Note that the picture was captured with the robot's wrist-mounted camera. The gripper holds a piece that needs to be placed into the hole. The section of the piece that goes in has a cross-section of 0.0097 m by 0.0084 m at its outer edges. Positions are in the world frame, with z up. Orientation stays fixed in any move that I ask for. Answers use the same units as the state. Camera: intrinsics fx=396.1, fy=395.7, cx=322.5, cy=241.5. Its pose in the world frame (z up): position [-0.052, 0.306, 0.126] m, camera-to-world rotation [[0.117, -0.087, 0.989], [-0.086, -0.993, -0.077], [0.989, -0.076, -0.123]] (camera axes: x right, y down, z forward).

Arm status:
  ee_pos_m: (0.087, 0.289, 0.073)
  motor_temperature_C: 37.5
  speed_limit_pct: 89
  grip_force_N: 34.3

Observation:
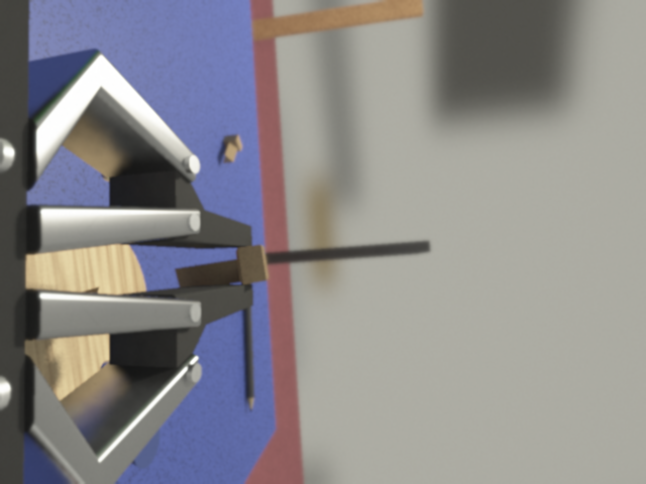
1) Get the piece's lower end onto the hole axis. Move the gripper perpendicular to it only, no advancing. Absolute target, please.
(0.086, 0.284, 0.073)
